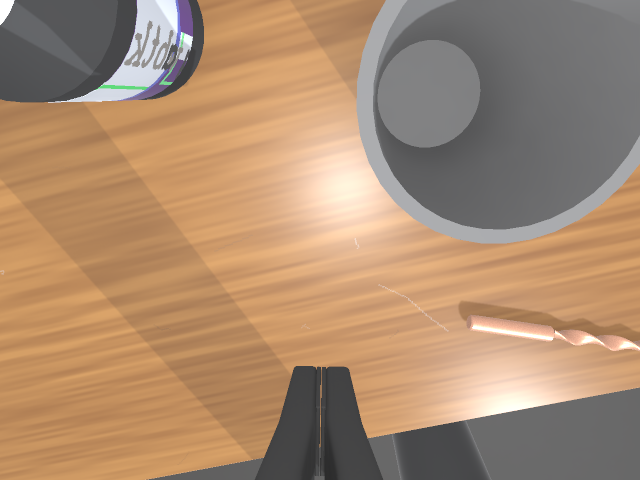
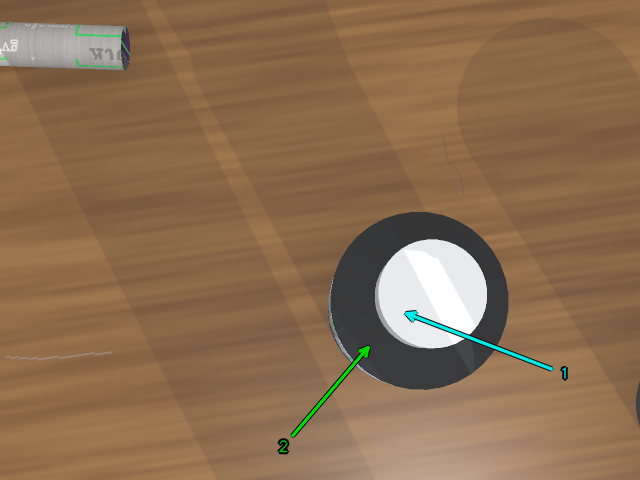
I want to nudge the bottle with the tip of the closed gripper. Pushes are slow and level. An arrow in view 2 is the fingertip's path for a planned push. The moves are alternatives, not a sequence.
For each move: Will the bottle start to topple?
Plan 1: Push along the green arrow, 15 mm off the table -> No
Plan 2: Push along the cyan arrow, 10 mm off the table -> No
